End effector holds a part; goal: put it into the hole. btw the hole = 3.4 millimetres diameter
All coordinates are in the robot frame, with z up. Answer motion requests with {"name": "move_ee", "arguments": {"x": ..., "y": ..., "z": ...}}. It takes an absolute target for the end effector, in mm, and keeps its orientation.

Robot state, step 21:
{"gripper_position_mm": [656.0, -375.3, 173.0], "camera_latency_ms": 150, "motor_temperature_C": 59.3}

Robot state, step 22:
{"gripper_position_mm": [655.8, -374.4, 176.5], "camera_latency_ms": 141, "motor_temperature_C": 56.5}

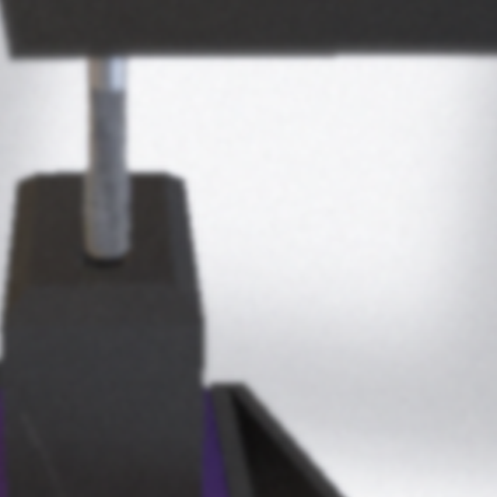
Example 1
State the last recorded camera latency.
141 ms

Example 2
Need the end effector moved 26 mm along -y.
{"name": "move_ee", "arguments": {"x": 655.8, "y": -400.4, "z": 176.5}}
